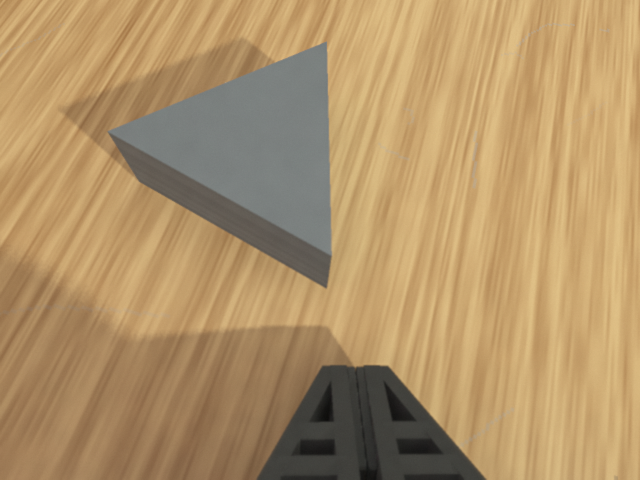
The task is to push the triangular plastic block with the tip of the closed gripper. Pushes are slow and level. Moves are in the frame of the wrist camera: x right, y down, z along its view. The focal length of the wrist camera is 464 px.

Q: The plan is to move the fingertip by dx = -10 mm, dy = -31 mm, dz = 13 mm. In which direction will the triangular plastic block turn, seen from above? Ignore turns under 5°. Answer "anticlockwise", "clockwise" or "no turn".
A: anticlockwise
